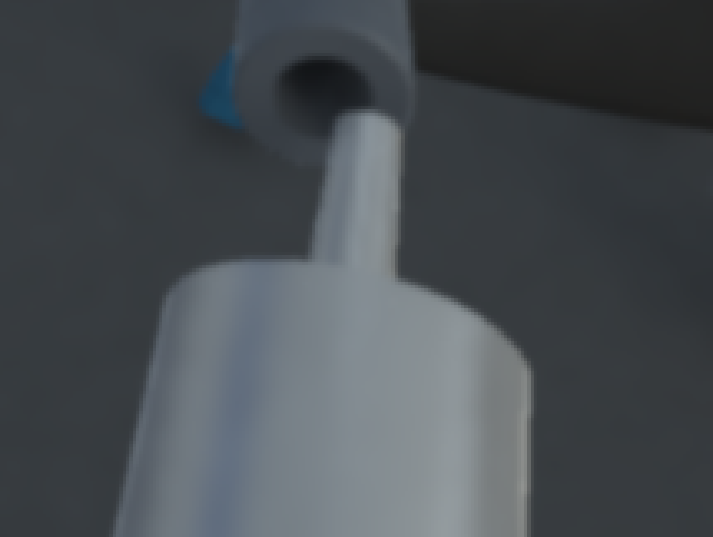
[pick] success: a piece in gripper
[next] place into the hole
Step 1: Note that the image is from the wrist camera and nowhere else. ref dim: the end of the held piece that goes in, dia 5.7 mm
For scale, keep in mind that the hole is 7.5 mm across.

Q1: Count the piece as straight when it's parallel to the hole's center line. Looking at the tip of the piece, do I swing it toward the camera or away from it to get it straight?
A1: Away
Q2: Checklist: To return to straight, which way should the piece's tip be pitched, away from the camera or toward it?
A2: The tip should be pitched 19° away from the camera.
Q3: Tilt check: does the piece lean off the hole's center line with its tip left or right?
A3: right
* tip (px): [368, 129]
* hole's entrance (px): [322, 98]
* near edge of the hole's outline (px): [321, 56]
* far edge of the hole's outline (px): [324, 139]
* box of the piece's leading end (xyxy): [336, 111, 400, 147]
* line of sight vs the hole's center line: 40°
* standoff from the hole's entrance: 2.9 mm
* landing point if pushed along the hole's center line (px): [366, 101]
